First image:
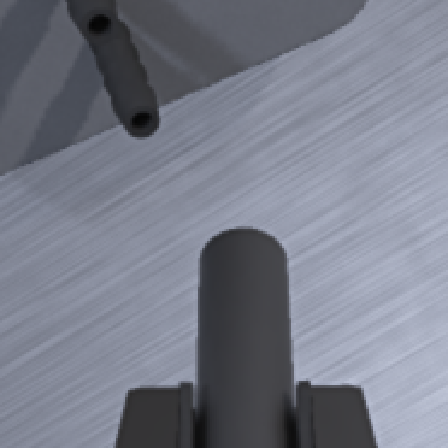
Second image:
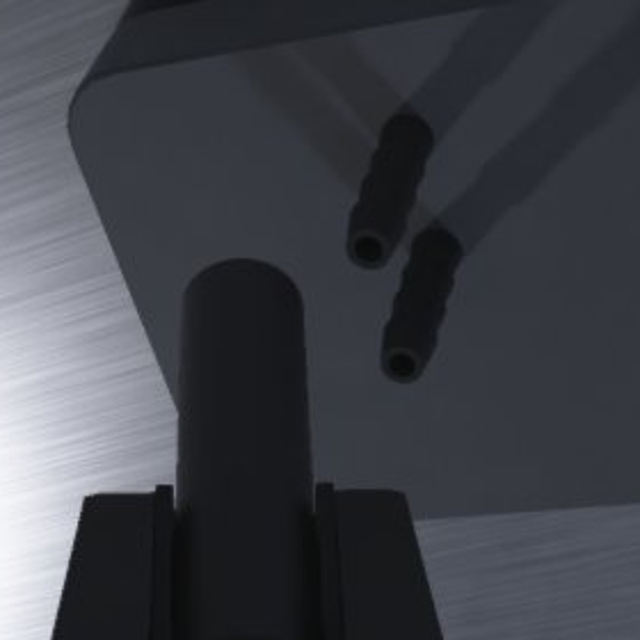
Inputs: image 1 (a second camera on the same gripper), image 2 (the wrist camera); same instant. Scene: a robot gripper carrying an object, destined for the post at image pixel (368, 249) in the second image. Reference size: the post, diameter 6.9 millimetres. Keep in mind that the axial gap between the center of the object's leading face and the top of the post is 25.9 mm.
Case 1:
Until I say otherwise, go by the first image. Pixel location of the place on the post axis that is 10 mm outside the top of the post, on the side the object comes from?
(156, 159)
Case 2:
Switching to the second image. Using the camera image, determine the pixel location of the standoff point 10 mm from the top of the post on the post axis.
(351, 299)
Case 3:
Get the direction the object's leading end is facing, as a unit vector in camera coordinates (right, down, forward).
[-0.03, -0.74, 0.67]
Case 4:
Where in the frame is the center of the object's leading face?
(242, 308)
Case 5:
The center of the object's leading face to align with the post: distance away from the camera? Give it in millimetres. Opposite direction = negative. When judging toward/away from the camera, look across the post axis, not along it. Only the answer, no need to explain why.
5.3
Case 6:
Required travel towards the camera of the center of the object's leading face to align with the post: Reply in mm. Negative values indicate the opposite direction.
-5.3
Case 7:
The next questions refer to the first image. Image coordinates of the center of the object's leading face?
(243, 263)
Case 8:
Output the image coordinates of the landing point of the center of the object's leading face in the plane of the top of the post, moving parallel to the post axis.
(199, 161)
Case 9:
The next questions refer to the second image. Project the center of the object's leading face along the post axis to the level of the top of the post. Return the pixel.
(297, 177)
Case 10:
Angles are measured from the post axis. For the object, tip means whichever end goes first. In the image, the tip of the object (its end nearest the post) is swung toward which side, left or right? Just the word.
left
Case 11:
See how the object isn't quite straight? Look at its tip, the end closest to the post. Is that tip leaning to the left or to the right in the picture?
Left
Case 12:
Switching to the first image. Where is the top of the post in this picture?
(142, 122)
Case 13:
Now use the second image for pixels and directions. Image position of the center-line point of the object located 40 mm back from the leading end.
(246, 588)
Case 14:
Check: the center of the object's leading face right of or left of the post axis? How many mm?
Left, 10.4 mm
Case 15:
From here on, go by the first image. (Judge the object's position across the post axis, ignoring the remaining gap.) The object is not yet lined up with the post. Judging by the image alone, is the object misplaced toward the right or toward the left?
Toward the right
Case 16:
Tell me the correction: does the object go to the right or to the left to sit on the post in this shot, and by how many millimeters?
To the left, 5.7 millimeters
